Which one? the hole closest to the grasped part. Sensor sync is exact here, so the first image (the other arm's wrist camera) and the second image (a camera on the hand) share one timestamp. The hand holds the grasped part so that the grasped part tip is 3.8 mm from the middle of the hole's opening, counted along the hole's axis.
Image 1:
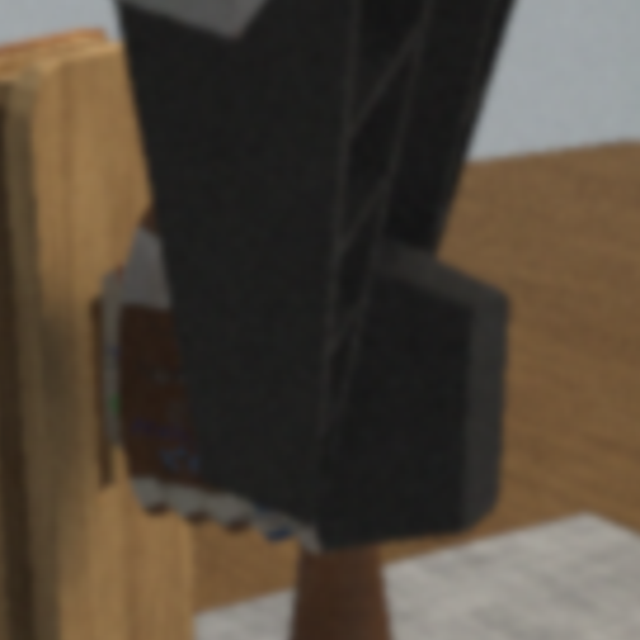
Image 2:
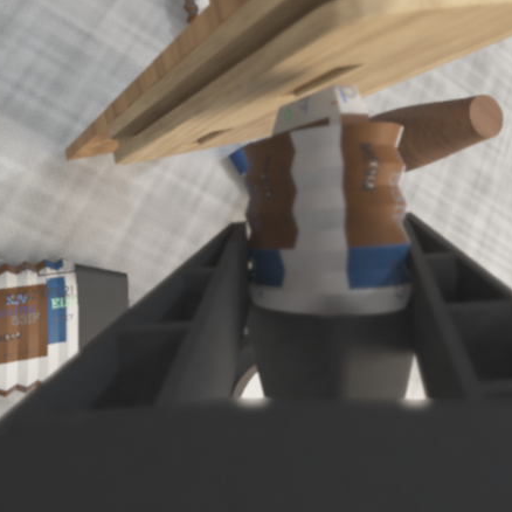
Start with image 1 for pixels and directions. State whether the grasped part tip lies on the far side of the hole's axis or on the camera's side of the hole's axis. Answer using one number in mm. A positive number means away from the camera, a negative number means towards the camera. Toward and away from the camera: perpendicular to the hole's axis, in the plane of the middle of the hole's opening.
-7.3
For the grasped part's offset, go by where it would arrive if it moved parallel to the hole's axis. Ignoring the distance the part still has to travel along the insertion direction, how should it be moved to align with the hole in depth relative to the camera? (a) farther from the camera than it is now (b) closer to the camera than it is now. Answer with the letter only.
a
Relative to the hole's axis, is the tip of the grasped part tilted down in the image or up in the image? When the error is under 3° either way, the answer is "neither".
Up
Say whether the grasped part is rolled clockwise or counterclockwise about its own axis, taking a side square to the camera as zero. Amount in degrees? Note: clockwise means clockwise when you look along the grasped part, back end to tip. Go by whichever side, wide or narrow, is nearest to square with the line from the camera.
Counterclockwise, 19.2°
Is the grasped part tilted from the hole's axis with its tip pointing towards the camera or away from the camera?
Away
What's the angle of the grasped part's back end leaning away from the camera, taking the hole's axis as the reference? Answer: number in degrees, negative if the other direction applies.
-10.1
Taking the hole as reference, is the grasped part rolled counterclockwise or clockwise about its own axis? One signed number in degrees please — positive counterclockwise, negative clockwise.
0.9
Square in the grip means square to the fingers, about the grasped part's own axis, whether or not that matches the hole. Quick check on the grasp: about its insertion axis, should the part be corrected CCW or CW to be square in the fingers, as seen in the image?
CCW
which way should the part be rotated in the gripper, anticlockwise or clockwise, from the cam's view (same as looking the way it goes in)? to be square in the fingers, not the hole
anticlockwise
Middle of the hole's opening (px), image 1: (103, 396)
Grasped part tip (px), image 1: (111, 352)
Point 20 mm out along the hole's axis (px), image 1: (234, 405)
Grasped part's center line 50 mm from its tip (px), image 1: (447, 406)
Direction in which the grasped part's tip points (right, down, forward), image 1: [-0.85, -0.15, 0.51]
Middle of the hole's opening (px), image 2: (313, 84)
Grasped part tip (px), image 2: (314, 97)
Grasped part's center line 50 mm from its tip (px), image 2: (327, 380)
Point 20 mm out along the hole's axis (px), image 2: (337, 181)
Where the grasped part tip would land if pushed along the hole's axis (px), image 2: (309, 77)
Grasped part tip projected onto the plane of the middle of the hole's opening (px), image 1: (87, 350)
